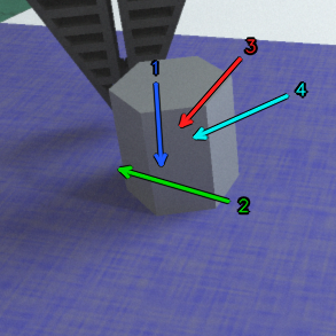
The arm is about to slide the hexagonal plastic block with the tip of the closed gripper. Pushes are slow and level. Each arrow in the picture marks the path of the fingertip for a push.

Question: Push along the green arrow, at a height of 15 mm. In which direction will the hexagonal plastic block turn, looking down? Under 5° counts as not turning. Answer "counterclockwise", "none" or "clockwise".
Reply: clockwise
